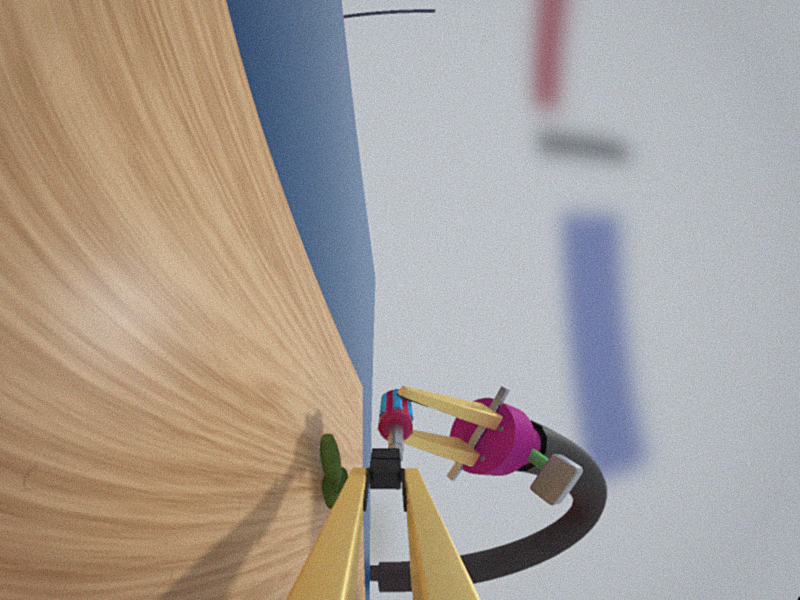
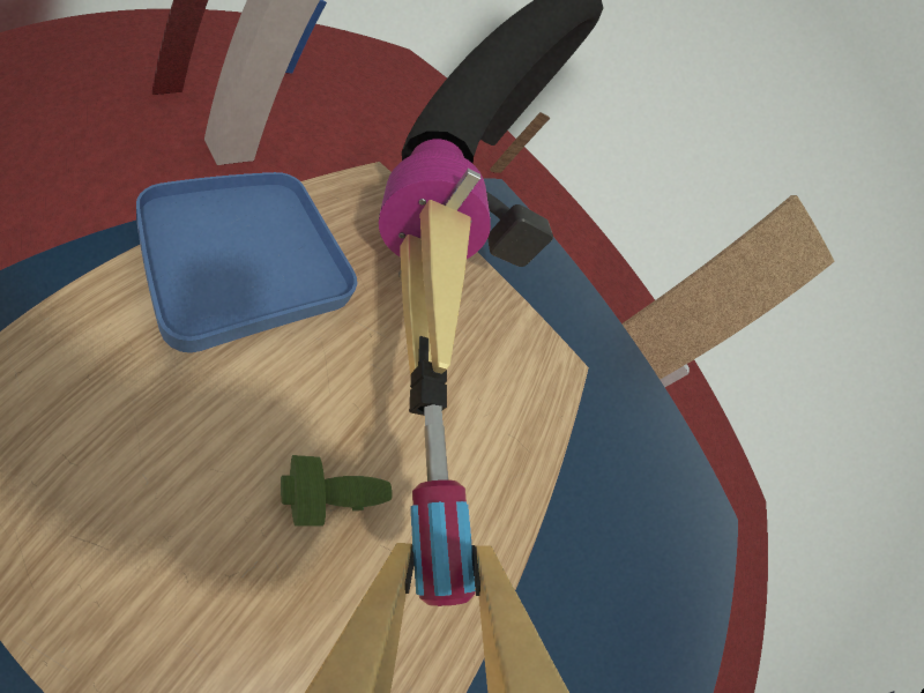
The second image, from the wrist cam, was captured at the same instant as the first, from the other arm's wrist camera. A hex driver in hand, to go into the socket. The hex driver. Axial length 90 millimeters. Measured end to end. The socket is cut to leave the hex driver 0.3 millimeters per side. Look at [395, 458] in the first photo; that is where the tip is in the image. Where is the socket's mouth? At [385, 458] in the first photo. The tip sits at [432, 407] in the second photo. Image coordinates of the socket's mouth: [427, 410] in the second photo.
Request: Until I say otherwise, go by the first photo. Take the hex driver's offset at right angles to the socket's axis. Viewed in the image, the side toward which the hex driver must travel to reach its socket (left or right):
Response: Left

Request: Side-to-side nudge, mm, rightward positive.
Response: -5.6 mm

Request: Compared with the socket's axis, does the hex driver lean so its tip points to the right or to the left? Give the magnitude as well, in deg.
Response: Left, 1.3°

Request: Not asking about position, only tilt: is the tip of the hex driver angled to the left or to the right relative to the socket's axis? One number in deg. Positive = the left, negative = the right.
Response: 1.3

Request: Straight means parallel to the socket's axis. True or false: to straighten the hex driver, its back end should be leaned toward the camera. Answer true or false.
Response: false
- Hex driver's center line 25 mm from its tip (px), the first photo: [395, 437]
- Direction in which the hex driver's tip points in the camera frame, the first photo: [-0.01, 0.04, -1.00]
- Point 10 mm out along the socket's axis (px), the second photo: [427, 429]
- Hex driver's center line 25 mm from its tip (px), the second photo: [436, 458]
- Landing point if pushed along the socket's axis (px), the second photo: [432, 406]
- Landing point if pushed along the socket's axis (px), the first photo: [395, 458]
